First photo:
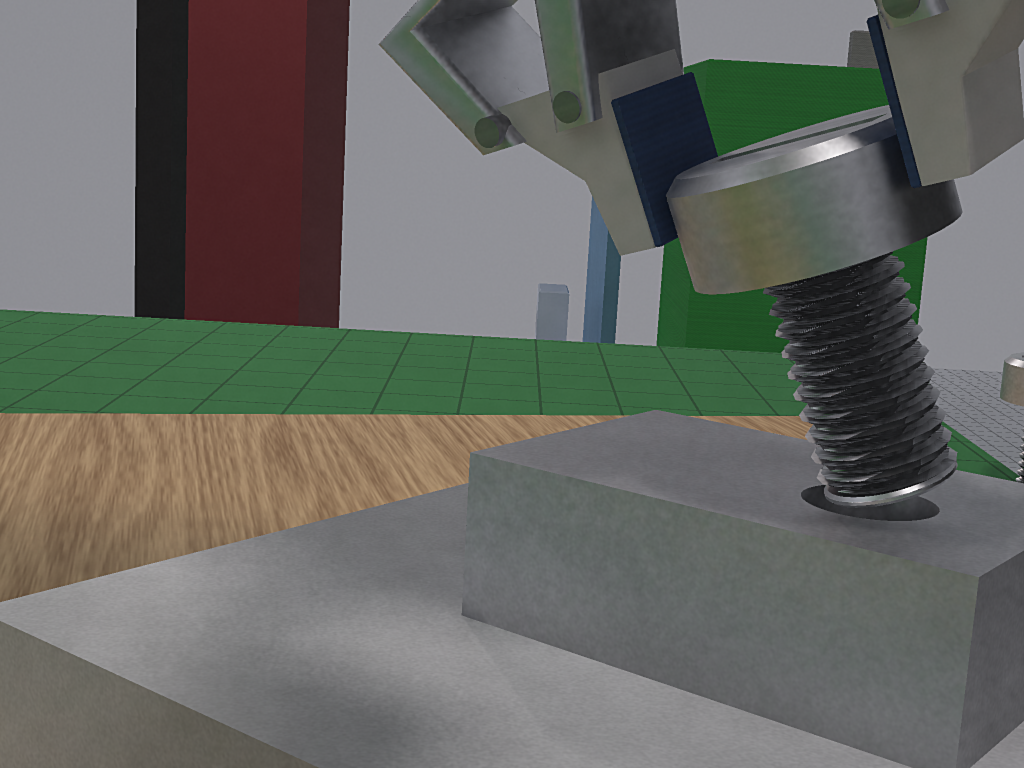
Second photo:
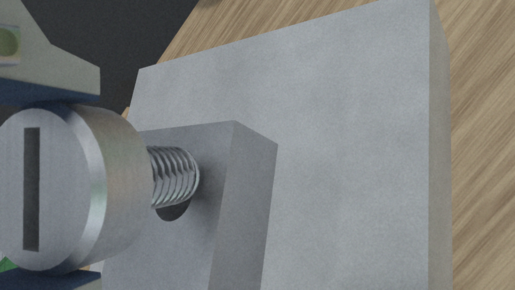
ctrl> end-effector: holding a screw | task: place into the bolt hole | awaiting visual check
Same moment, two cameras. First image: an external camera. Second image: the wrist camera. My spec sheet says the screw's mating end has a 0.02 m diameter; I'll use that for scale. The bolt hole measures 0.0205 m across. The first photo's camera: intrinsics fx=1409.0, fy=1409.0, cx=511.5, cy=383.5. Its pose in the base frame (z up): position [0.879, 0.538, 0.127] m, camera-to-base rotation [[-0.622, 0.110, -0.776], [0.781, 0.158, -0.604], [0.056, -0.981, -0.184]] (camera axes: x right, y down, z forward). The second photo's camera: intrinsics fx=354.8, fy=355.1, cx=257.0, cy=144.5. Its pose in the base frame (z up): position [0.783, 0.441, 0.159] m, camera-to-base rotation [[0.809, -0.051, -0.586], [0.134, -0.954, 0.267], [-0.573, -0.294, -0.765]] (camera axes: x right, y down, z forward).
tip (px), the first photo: (891, 482)
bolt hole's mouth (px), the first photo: (869, 501)
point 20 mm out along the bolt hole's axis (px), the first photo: (883, 371)
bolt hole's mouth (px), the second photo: (173, 192)
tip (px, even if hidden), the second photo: (176, 174)
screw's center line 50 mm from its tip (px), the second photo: (37, 188)
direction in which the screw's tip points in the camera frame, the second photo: [0.38, 0.02, 0.92]
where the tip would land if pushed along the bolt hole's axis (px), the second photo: (187, 178)
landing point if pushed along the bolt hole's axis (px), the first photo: (887, 516)
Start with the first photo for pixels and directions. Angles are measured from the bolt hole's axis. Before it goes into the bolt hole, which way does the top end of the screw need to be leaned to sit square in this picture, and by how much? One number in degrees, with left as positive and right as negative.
-20°
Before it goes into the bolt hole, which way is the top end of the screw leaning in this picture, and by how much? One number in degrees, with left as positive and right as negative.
20°
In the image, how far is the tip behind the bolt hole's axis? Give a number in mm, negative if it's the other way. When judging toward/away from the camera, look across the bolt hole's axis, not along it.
-8
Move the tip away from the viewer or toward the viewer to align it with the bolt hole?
away
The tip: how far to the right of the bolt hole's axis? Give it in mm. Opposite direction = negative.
3
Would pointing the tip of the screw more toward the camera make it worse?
No
